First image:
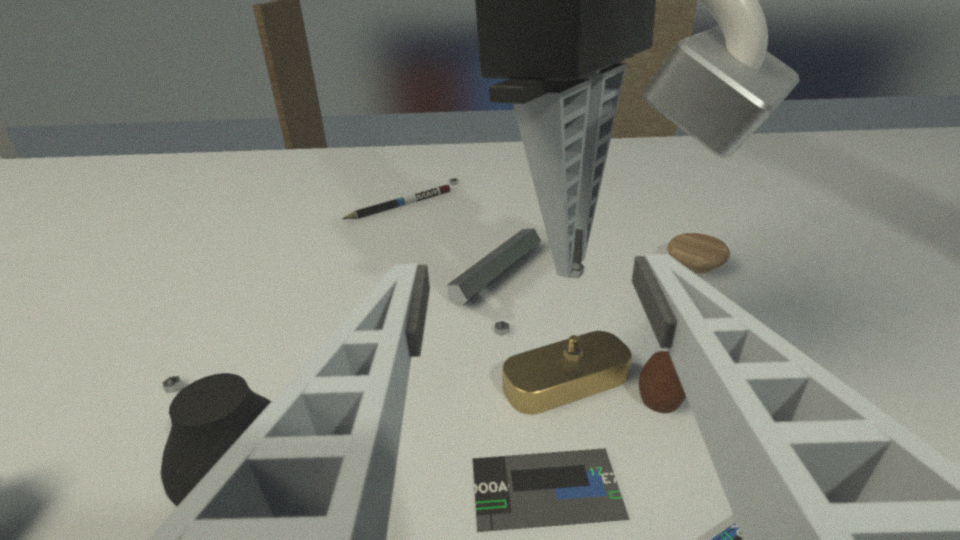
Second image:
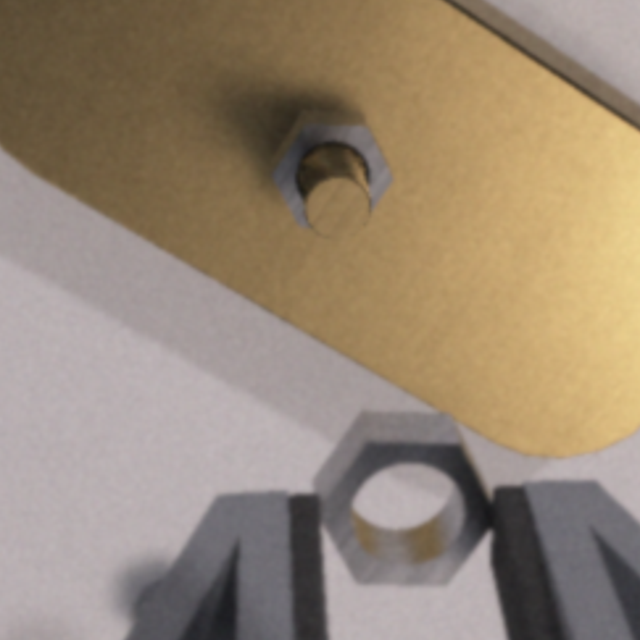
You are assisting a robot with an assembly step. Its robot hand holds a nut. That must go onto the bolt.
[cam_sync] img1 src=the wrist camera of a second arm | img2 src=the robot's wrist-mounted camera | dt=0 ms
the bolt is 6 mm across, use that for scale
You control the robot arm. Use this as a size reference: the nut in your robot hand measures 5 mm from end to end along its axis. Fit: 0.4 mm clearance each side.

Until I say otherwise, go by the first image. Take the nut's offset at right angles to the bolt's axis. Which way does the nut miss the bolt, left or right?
left
